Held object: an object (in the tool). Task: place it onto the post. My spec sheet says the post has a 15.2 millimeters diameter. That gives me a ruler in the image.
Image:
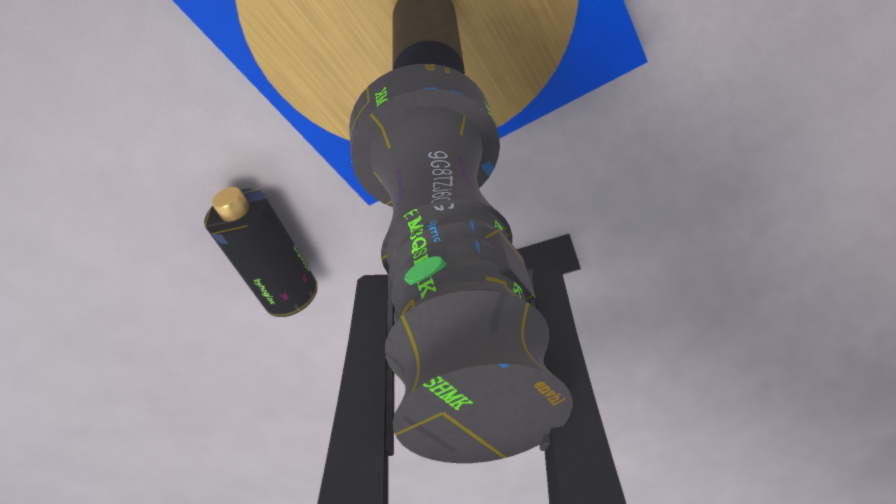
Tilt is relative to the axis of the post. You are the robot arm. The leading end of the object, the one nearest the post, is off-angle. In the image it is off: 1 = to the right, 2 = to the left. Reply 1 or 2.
2
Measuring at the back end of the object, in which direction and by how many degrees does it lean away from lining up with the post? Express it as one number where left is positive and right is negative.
-5°
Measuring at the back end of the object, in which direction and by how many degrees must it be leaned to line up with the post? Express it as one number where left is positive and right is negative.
+5°
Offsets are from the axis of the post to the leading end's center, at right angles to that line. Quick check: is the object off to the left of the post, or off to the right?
It's off to the left.
